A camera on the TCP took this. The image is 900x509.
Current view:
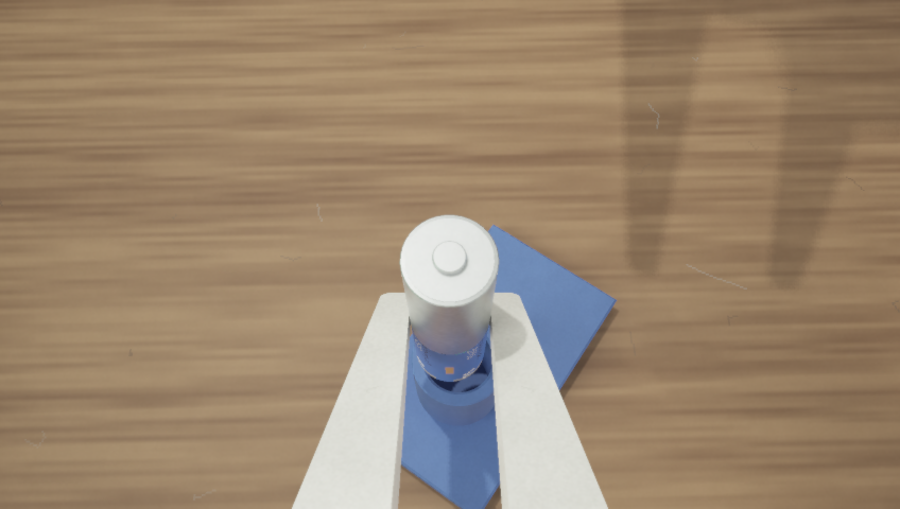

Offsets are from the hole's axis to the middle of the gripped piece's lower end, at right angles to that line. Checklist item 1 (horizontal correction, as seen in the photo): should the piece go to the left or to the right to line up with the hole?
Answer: Right
